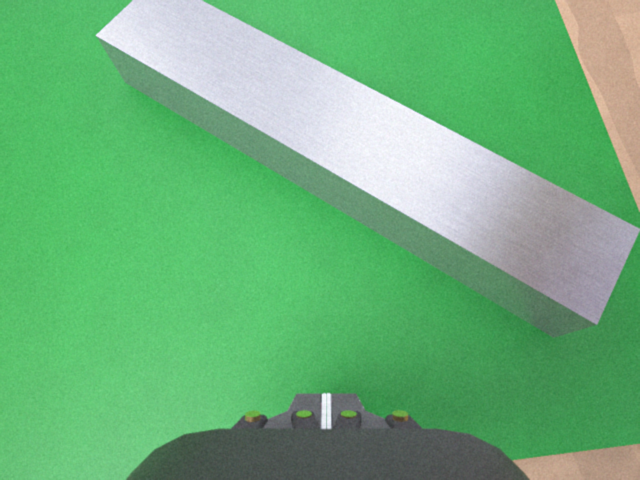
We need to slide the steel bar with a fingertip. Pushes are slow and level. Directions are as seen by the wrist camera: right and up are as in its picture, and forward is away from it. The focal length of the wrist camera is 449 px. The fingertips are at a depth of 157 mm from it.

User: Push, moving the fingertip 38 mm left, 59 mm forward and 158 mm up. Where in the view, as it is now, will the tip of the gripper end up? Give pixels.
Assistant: (246, 39)

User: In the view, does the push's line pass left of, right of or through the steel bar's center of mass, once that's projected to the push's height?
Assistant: Left of it

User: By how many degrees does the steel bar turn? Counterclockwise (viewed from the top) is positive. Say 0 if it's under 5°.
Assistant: -21
